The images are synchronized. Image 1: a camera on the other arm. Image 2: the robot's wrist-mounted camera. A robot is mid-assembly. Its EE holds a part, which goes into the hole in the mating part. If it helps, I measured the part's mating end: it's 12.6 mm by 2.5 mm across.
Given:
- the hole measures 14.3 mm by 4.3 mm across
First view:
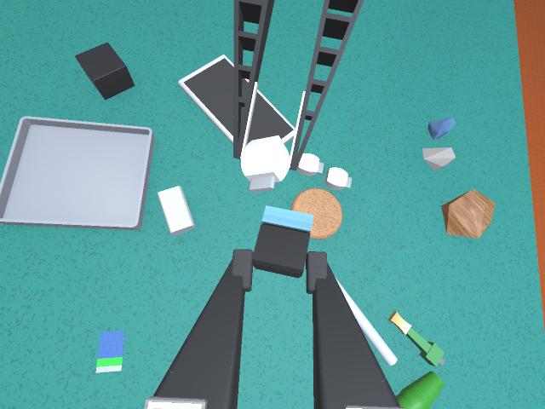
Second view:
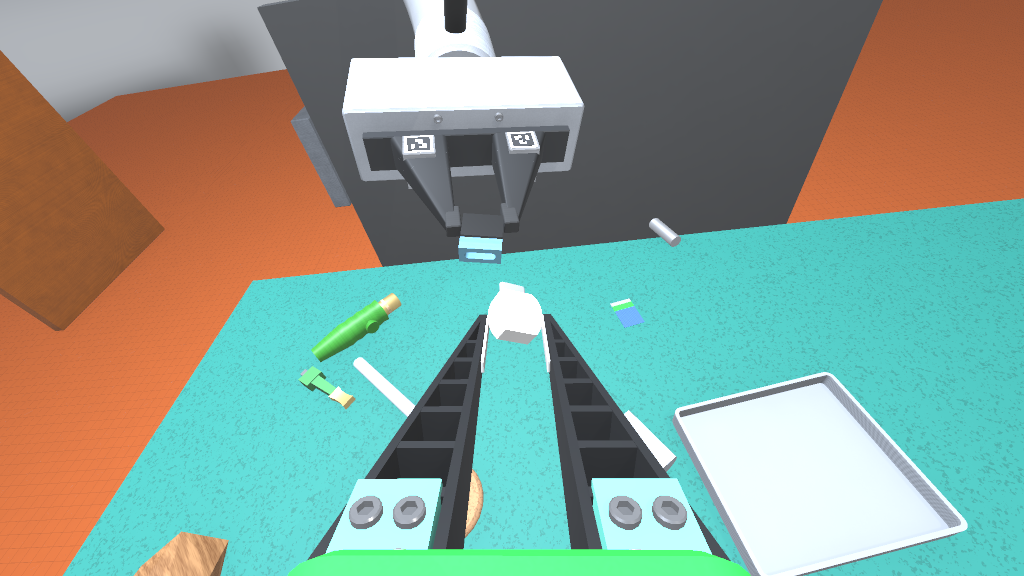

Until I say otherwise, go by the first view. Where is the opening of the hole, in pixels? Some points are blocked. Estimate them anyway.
(289, 215)

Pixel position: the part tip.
(261, 189)

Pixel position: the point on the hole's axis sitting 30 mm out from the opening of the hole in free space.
(302, 157)

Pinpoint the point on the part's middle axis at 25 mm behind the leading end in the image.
(267, 146)

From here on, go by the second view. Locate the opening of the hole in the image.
(480, 256)

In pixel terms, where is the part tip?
(511, 285)

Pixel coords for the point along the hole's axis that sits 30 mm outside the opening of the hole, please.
(474, 310)

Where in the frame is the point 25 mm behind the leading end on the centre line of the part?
(516, 333)

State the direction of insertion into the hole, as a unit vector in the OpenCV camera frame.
[0.03, -0.79, 0.61]

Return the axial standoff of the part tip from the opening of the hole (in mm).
12 mm

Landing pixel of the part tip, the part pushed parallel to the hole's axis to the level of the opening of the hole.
(512, 265)

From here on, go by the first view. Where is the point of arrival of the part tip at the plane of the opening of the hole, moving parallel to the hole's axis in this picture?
(254, 213)

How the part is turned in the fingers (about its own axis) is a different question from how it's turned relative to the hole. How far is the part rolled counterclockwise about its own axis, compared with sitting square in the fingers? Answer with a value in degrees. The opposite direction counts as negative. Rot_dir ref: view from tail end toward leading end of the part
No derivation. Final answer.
-27.0

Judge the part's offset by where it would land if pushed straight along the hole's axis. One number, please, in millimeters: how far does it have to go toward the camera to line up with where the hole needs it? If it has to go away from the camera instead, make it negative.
+7 mm

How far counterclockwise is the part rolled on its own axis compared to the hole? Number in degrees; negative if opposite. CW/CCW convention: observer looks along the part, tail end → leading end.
-22.7

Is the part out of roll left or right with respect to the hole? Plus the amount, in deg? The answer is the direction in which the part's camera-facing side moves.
left, 22.7°

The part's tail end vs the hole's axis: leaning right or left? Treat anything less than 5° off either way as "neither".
left

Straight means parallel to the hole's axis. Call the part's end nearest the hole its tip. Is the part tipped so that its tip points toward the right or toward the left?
Its tip points toward the right.

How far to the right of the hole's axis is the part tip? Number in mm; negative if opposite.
-15
